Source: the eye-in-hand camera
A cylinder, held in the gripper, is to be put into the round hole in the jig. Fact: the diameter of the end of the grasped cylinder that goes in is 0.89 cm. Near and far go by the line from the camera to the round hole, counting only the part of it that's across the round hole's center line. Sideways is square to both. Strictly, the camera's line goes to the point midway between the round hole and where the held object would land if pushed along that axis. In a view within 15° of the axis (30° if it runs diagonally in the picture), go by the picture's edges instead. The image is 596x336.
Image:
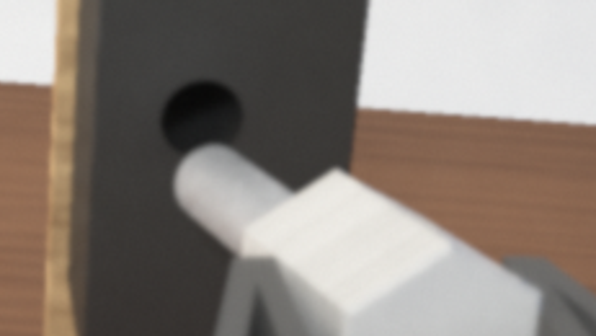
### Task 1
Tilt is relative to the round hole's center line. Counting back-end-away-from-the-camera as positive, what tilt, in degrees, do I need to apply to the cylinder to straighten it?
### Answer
3 degrees

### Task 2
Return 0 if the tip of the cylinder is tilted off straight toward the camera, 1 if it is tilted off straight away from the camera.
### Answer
1

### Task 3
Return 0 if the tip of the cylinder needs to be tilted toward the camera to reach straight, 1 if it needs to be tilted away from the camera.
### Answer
0

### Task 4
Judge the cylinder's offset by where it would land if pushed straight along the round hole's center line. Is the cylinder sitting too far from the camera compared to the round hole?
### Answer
Yes

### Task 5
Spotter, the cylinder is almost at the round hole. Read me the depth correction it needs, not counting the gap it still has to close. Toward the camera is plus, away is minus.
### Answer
+4.1 mm

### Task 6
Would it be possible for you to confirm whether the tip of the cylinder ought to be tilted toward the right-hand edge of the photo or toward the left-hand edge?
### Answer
It ought to be tilted toward the right-hand edge.

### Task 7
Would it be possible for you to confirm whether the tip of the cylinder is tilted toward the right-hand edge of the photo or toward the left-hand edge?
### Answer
It is tilted toward the left-hand edge.

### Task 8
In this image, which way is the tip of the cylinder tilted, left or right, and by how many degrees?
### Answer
Left, 14 degrees

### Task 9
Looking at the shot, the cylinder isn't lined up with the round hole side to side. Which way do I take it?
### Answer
Right

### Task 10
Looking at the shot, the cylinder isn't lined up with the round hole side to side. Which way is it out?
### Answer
Left

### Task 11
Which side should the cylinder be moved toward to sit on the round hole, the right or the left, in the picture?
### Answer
right
